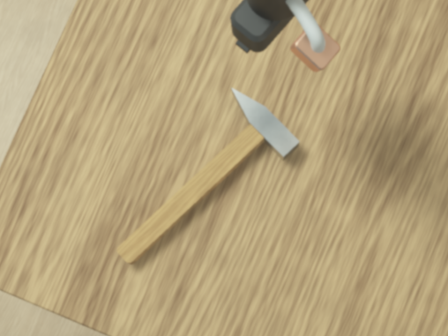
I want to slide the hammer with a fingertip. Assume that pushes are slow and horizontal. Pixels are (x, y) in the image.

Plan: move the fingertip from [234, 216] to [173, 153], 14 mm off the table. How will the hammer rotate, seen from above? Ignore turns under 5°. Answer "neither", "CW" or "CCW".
CW
